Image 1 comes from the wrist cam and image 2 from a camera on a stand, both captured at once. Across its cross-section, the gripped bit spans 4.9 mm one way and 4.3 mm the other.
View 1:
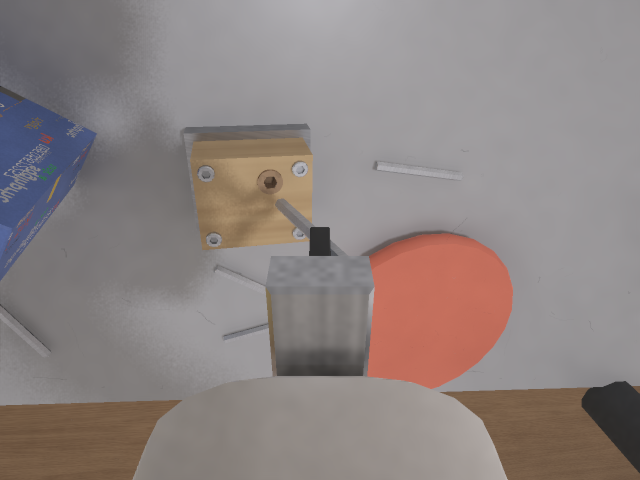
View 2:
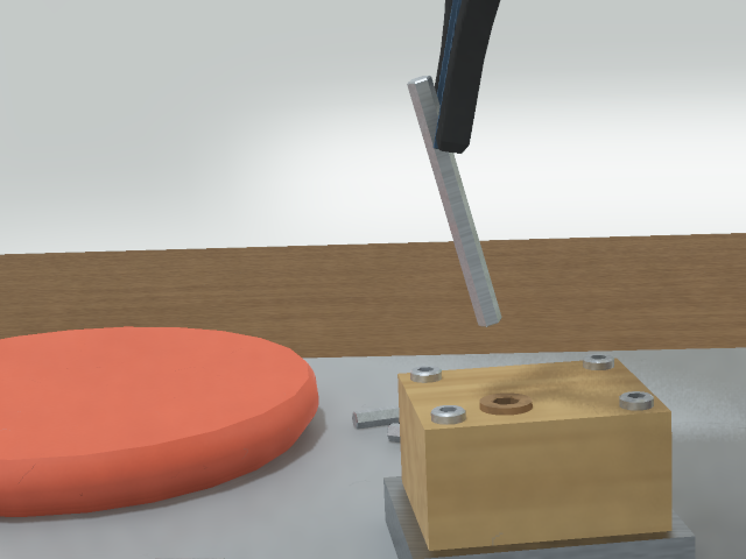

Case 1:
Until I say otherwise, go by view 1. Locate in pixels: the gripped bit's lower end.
[280, 203]
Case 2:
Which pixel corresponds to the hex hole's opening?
[270, 182]
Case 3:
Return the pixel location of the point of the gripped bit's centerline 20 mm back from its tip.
[301, 223]
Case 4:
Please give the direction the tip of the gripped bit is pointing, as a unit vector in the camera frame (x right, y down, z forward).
[-0.45, -0.41, 0.79]
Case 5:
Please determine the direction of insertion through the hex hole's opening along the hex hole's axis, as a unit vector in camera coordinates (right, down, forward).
[-0.20, -0.49, 0.85]
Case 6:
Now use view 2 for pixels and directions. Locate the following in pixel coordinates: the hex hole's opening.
[505, 400]
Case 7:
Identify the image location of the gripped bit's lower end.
[490, 322]
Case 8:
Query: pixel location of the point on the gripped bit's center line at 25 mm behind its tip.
[456, 206]
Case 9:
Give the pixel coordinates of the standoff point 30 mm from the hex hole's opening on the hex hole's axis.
[502, 253]
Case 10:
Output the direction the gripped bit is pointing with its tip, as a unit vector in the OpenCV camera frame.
[0.29, 0.92, 0.28]
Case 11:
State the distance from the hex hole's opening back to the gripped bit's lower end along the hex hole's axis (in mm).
15.5
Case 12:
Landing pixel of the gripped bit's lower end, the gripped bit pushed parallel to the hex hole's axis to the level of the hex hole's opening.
[492, 397]
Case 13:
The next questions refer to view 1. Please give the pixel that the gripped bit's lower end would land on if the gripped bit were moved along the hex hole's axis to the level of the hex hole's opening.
[275, 188]
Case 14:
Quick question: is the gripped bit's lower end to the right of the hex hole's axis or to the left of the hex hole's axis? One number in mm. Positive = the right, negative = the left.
+1.6
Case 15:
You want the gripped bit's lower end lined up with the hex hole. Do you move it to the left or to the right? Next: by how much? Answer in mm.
1.6 mm left
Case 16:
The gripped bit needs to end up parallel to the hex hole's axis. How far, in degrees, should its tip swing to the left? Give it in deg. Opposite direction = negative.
-15
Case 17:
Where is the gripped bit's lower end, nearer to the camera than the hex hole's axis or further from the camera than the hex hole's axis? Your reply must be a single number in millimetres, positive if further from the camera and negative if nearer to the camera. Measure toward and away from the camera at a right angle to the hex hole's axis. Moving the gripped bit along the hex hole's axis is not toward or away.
+2.9
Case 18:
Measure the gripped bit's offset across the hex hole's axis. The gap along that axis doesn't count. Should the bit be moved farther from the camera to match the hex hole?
No
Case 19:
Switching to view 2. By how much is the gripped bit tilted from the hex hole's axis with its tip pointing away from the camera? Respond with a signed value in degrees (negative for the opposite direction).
+6
